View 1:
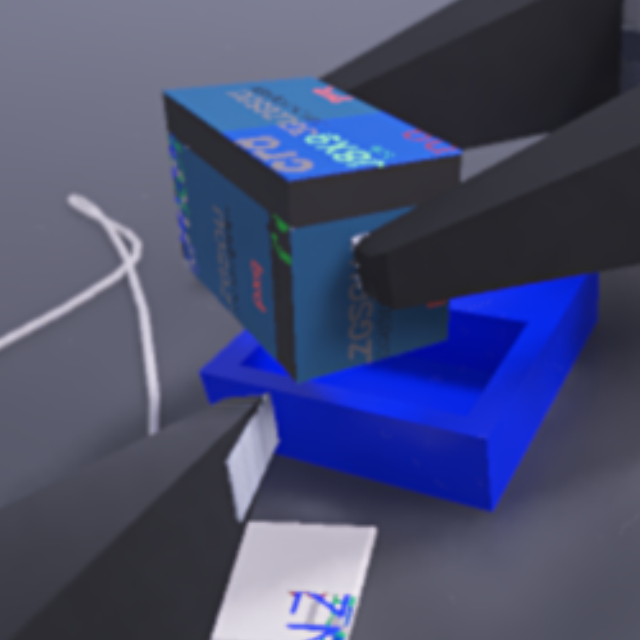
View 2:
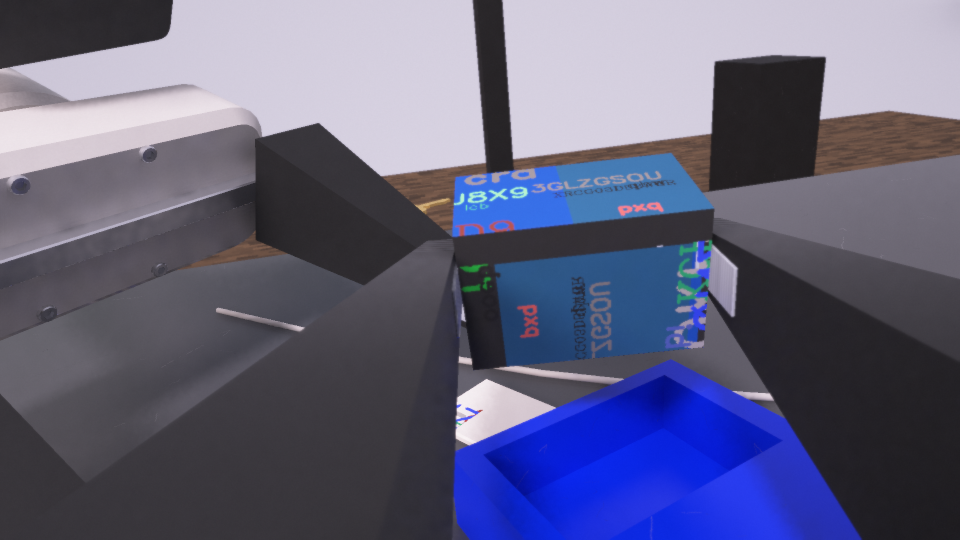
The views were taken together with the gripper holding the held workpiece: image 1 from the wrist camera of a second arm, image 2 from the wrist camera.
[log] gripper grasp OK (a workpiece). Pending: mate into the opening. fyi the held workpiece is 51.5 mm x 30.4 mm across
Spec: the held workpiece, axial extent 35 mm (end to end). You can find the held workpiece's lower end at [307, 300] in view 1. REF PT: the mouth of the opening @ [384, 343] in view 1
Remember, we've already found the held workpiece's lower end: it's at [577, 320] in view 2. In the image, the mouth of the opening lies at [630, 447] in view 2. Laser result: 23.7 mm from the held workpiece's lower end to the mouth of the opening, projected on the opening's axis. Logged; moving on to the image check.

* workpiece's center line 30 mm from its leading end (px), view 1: [302, 145]
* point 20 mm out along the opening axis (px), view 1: [372, 266]
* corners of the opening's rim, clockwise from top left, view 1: [238, 365], [320, 286], [529, 322], [467, 416]
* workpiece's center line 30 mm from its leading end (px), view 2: [572, 209]
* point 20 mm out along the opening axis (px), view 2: [630, 371]
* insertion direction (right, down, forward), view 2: [0.08, 0.93, 0.35]
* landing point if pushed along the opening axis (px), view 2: [580, 403]
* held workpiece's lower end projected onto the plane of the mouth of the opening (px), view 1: [329, 395]
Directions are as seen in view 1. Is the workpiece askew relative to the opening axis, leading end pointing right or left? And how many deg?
left, 10°
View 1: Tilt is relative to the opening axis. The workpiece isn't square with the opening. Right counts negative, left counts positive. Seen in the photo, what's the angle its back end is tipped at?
-10°
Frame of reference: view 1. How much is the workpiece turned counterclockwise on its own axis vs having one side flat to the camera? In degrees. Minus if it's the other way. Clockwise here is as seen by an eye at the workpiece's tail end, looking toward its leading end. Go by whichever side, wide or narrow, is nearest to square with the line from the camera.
26
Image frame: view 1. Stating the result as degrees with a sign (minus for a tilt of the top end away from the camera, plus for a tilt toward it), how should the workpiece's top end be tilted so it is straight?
+2°
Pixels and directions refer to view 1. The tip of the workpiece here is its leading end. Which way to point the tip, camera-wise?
Away from the camera.
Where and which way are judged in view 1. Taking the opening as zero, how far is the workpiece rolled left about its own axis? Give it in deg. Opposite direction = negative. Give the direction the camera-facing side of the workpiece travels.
30
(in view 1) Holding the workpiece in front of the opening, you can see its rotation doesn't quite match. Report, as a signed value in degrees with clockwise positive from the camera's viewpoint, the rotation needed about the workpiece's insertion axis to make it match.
-30 degrees
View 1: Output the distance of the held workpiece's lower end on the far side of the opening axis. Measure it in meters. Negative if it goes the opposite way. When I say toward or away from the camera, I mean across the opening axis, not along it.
-0.016
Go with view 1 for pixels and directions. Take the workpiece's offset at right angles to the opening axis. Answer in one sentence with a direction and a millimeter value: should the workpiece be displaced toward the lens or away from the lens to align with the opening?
It should be displaced 16 mm away from the lens.
